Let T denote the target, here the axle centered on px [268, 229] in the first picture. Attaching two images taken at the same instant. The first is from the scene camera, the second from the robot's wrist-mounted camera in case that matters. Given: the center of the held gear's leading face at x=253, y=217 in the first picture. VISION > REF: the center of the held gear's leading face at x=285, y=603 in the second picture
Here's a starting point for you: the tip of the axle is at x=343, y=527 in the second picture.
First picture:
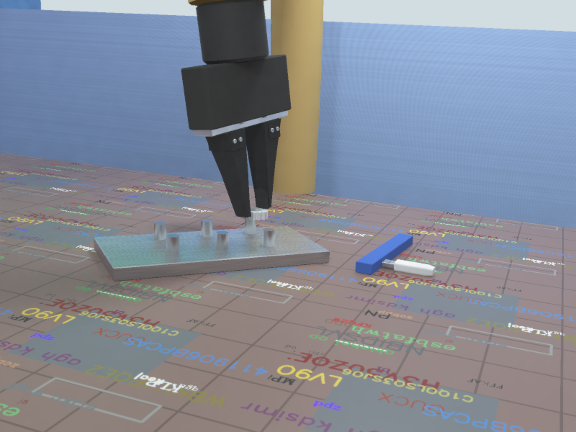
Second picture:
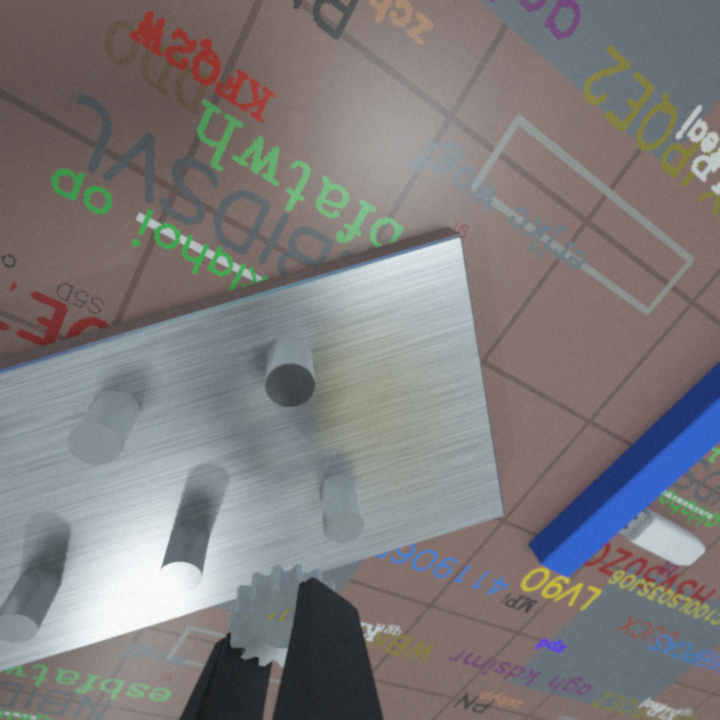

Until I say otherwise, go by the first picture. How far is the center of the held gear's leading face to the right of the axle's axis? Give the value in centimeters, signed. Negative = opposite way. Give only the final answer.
-1.54
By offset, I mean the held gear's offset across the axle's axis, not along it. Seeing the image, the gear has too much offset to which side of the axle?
The left
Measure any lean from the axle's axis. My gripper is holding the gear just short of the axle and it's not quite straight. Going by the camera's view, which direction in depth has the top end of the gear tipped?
Away from the camera
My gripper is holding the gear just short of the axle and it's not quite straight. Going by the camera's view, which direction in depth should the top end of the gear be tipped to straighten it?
Toward the camera
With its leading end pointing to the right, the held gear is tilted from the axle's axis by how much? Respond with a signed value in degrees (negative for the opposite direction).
-1
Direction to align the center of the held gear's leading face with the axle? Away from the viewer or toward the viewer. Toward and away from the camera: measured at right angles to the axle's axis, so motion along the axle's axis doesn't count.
Away
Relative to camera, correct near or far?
Far
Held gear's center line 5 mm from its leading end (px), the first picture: x=253, y=212
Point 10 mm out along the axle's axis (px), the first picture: x=269, y=219
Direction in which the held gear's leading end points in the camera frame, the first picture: [-0.08, 0.98, 0.20]
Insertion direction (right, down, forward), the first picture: [-0.06, 0.97, 0.23]
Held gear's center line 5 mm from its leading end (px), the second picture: x=285, y=620
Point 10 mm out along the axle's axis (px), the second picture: x=347, y=555
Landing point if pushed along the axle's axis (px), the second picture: x=285, y=557
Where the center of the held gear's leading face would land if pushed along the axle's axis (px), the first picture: x=252, y=232
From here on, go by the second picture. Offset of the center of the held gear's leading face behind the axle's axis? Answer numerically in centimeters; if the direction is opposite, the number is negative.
0.89
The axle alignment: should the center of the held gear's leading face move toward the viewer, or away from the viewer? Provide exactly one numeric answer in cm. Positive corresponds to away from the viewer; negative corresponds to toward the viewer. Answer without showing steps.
-0.89
